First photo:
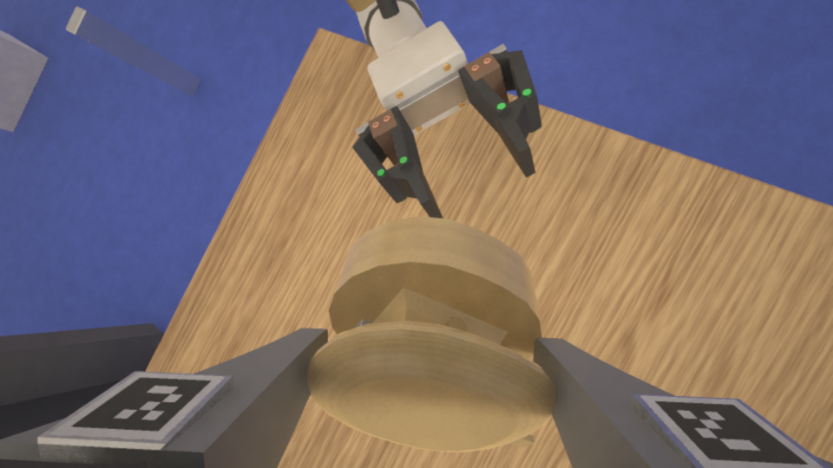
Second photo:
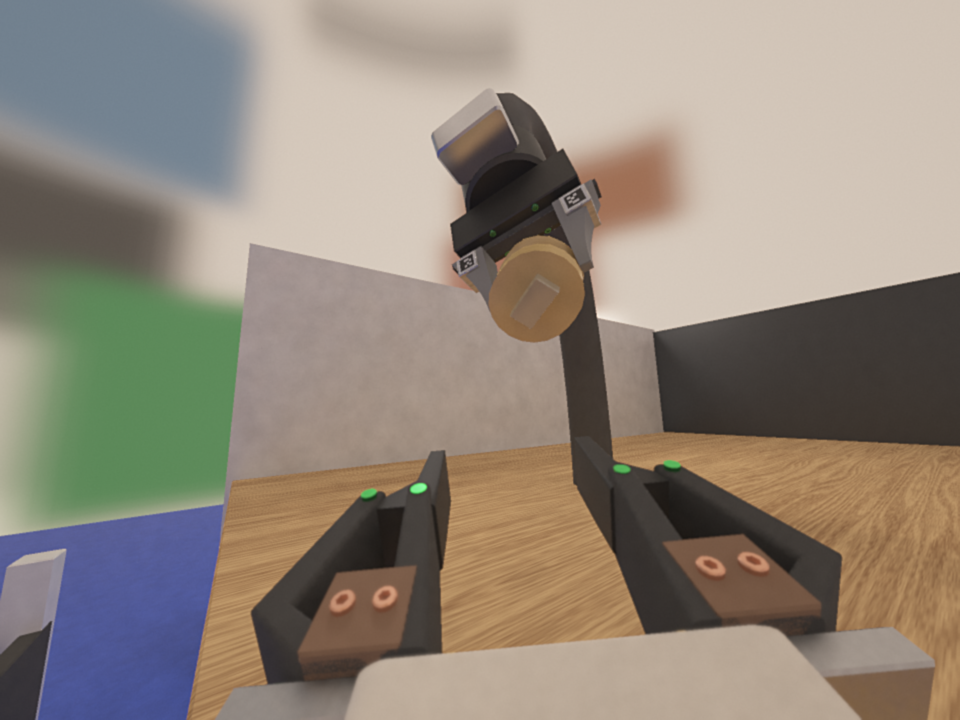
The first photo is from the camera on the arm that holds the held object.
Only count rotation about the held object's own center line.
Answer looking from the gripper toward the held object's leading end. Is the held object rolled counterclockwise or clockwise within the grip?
clockwise

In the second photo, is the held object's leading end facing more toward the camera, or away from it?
toward
